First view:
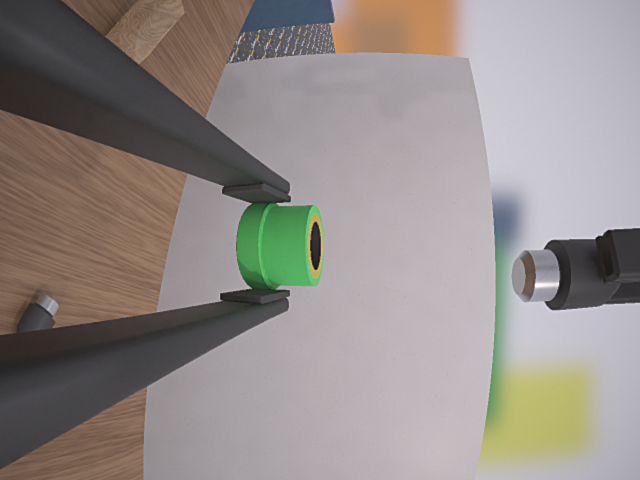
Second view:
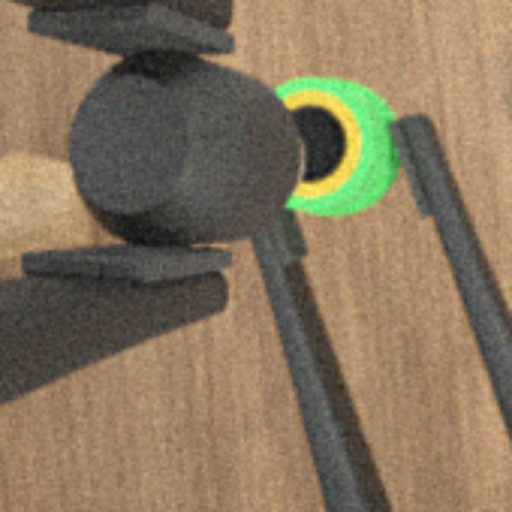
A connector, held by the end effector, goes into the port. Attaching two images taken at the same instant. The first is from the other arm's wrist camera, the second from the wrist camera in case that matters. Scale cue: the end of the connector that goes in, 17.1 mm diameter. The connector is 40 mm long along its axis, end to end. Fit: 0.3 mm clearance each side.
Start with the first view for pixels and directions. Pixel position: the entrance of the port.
(315, 245)
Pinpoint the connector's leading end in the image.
(518, 276)
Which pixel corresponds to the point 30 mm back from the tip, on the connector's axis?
(589, 273)
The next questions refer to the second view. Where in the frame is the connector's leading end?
(255, 161)
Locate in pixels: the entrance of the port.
(309, 143)
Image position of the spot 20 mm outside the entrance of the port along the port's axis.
(279, 138)
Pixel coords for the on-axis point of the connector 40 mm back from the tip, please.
(127, 144)
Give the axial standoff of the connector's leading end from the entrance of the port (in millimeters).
69.5 mm
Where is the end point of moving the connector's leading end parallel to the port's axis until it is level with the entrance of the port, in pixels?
(369, 172)
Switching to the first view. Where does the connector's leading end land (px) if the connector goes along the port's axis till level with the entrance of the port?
(308, 277)
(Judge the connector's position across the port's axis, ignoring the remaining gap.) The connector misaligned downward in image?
Yes
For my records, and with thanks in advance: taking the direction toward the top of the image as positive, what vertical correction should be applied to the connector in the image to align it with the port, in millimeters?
+10.9 mm
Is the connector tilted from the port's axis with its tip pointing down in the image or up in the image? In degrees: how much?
down, 0.1°
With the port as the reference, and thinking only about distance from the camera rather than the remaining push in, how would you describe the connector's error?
Closer to the camera than the target
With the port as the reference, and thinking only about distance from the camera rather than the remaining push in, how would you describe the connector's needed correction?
Further from the camera
